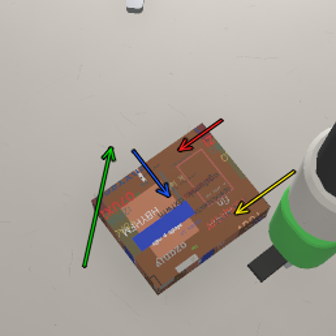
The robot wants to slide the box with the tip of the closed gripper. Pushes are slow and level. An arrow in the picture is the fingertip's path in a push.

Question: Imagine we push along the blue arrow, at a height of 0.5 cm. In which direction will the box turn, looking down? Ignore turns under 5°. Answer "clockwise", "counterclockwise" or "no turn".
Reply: no turn
